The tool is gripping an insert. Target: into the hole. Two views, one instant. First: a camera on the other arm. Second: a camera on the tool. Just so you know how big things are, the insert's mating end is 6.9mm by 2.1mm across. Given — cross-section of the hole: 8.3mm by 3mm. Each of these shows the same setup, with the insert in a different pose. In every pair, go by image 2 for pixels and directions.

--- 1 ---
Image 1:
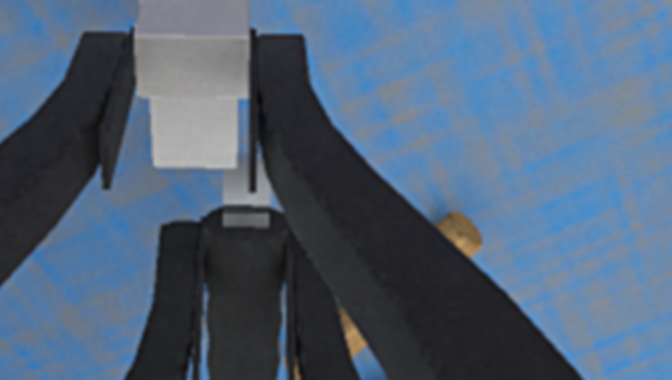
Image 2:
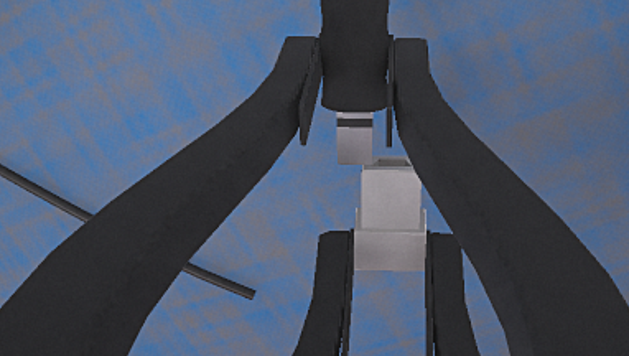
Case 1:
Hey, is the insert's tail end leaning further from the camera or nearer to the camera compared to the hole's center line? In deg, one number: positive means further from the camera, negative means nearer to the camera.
0

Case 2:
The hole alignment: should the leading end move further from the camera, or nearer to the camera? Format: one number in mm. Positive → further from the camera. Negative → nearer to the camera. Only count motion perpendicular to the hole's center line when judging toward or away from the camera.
0.2

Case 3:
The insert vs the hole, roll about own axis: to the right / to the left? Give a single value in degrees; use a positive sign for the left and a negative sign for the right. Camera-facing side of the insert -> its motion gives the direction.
0

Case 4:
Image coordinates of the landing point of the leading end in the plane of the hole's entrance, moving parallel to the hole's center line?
(355, 162)

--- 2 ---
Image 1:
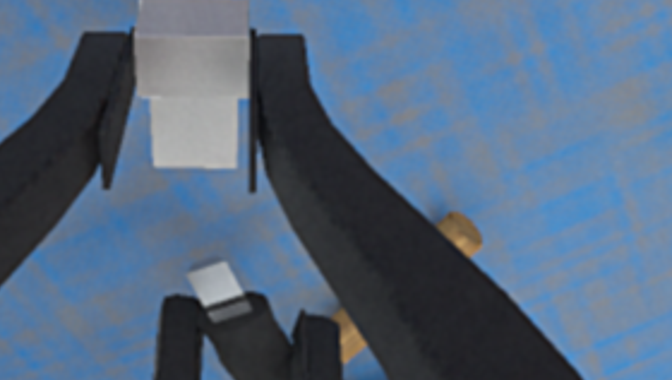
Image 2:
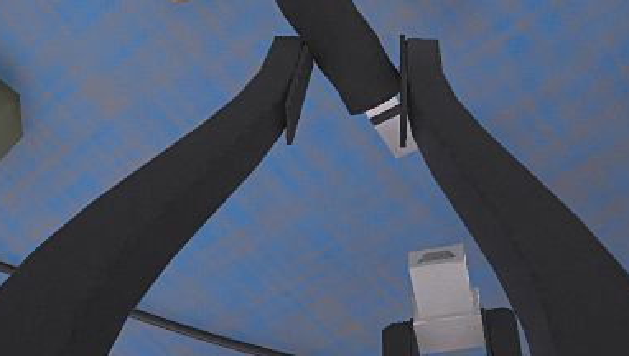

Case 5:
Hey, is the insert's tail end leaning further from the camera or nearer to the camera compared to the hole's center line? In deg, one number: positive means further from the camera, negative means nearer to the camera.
2

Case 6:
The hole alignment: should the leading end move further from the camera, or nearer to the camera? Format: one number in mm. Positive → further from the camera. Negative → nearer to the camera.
-2.2

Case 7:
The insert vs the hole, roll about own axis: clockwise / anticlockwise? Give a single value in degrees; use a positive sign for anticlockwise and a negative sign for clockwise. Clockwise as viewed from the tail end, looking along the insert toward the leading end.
-7

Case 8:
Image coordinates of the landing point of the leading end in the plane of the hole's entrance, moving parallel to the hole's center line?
(431, 250)

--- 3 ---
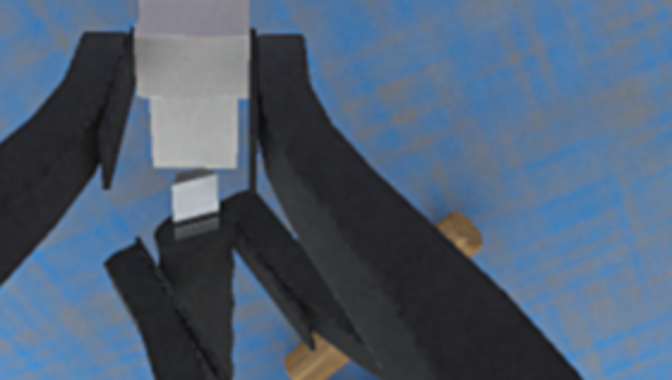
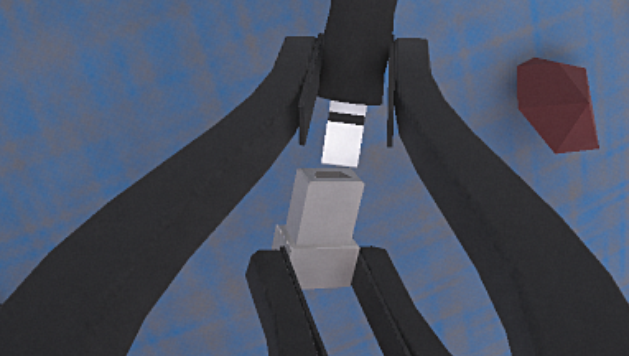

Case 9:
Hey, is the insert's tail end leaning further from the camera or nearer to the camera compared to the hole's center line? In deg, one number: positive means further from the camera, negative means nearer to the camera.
7

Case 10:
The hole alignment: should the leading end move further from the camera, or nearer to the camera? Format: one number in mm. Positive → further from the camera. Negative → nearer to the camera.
0.8

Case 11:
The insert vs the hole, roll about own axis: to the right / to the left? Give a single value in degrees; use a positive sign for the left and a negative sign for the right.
20

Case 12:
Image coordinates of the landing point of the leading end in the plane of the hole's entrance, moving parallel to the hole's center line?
(335, 177)

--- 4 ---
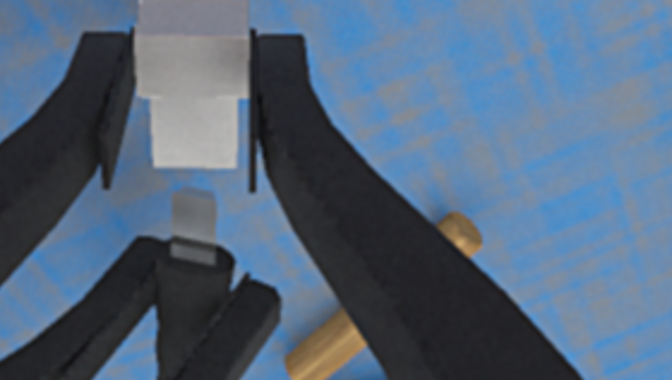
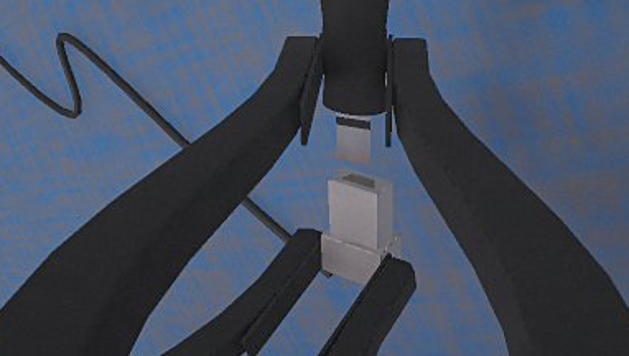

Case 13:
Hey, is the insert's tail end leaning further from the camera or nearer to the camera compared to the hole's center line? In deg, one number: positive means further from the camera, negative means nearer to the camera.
-3

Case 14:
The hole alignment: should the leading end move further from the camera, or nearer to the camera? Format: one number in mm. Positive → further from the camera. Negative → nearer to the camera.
1.5

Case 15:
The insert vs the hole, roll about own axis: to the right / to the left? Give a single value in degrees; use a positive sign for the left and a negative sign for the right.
-14

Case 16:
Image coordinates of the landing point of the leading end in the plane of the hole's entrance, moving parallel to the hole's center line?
(355, 184)
